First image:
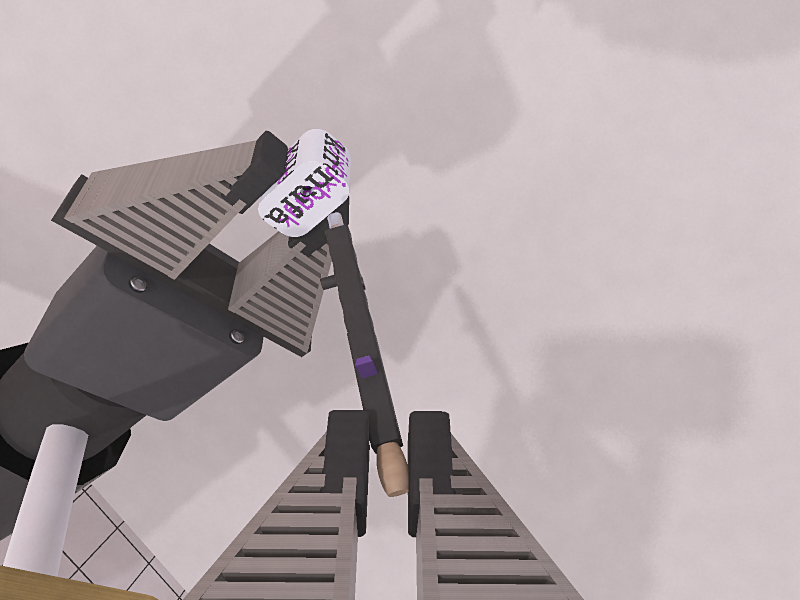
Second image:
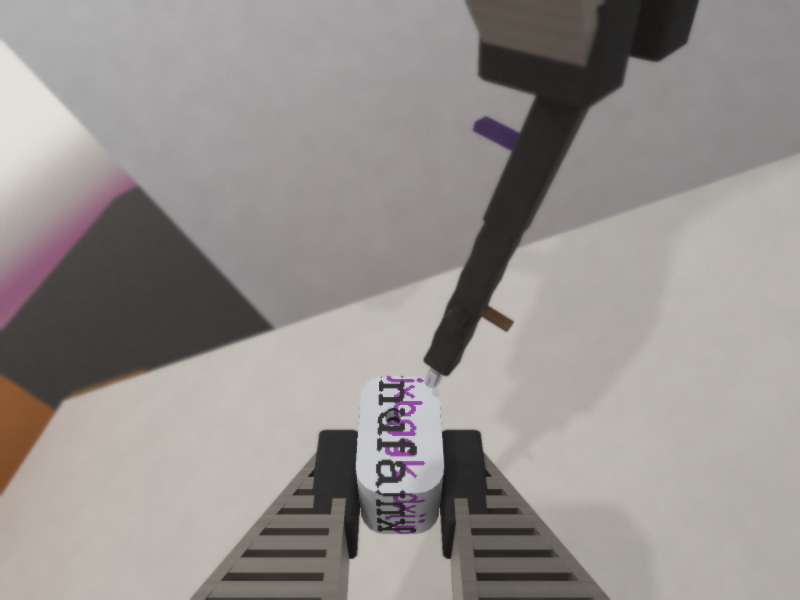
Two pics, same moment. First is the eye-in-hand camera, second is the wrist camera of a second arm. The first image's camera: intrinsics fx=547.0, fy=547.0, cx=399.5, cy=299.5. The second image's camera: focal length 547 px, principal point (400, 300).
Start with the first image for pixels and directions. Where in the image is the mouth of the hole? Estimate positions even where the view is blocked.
(306, 192)
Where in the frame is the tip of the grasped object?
(334, 216)
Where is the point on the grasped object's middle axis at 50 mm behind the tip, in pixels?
(373, 387)
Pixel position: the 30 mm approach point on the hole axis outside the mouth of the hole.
(296, 269)
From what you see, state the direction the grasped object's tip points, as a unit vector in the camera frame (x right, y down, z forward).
[-0.23, -0.81, 0.53]
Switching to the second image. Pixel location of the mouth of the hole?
(393, 415)
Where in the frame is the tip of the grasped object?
(432, 381)
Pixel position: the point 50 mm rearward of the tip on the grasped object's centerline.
(545, 139)
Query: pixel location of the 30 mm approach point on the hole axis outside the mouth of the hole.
(391, 302)
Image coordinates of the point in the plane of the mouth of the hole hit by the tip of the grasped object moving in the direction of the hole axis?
(430, 402)
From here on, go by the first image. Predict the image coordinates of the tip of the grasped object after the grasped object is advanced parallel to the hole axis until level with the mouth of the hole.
(335, 201)
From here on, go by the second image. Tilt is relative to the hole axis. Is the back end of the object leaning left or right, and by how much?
Right, 15°
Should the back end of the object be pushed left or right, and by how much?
Left, 15°
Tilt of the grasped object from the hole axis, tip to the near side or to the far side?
near side
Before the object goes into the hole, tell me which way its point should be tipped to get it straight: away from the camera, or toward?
Away
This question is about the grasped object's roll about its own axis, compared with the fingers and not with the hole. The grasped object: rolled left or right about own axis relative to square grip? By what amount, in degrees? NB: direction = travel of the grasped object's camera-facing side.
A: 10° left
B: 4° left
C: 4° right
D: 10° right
D
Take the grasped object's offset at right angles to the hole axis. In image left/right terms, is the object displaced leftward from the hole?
No
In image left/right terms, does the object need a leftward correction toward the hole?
Yes
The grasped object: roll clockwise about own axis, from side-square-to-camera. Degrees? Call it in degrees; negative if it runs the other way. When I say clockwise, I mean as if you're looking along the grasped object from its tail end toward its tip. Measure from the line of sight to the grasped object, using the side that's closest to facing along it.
11
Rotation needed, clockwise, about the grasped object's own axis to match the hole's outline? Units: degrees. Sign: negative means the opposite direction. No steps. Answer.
-33
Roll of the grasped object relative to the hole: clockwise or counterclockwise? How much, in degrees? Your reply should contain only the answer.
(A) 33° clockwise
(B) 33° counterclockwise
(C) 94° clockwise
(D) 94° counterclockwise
A
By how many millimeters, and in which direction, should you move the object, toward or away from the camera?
3 mm toward the camera
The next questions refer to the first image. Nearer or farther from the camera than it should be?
farther
